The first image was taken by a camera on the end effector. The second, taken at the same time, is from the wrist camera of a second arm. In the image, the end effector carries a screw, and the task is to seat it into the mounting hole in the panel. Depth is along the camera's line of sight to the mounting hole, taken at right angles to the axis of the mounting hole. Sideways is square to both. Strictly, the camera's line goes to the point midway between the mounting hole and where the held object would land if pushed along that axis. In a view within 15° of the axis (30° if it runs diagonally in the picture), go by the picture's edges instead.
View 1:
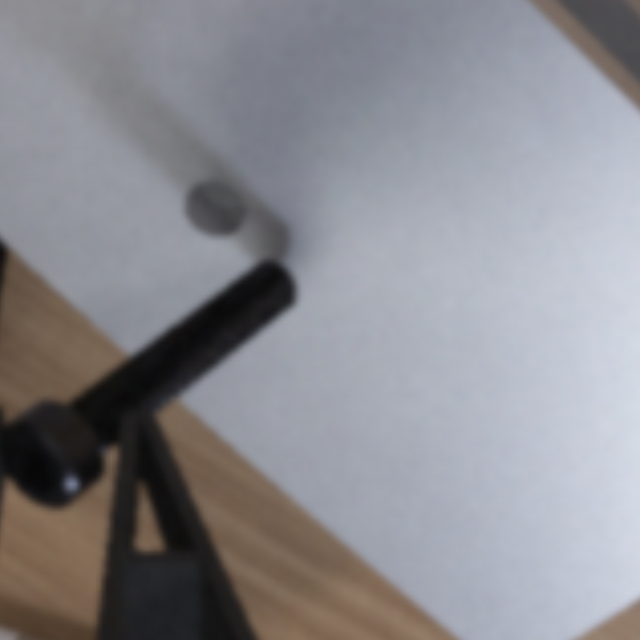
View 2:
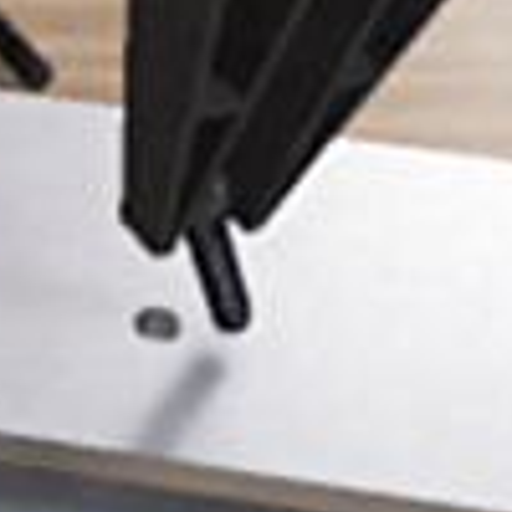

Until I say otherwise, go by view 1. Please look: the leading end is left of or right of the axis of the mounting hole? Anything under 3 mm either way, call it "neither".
Right

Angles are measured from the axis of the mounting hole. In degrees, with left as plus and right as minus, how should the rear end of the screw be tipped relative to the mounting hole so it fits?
-20°

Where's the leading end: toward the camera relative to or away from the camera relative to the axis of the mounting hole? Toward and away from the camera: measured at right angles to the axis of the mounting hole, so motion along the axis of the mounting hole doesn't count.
Away

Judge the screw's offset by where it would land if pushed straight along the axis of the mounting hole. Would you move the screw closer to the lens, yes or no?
Yes
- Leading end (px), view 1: [276, 283]
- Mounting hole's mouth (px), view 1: [214, 209]
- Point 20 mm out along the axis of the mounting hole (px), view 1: [163, 306]
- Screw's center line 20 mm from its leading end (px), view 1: [158, 373]
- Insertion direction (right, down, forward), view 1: [0.15, -0.37, 0.92]
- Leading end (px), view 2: [232, 316]
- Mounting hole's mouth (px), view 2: [157, 324]
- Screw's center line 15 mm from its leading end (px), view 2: [216, 265]
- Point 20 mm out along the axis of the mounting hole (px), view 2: [178, 224]
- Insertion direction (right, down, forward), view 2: [-0.04, 0.60, 0.80]
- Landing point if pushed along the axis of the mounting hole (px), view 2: [228, 332]
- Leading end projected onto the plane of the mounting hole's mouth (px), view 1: [283, 267]

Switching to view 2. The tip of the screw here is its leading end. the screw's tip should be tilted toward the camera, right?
yes

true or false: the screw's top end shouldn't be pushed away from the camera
false
